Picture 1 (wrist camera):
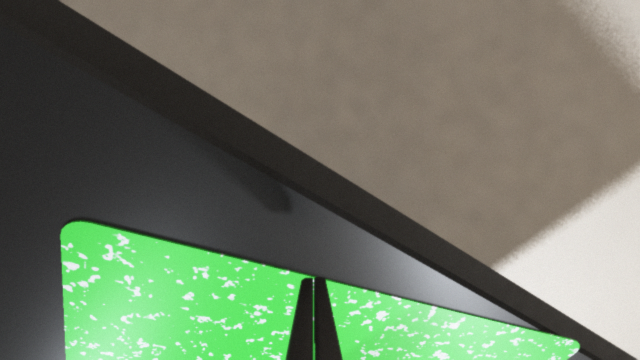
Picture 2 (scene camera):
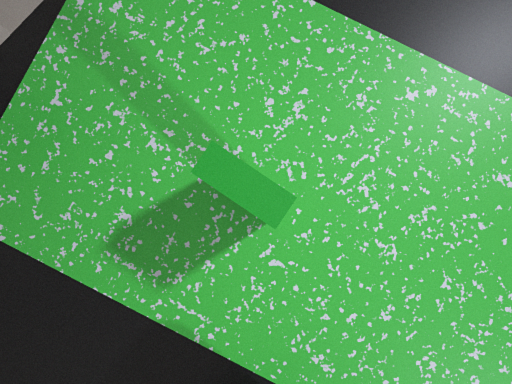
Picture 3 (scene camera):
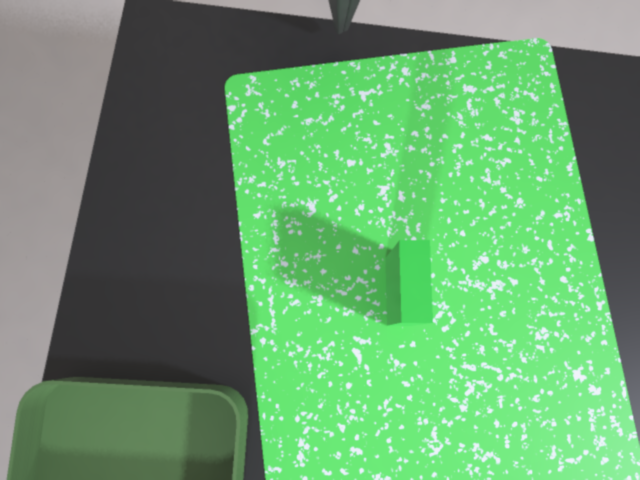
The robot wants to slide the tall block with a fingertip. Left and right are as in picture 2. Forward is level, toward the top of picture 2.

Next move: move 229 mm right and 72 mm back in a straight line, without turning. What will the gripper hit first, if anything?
The tall block
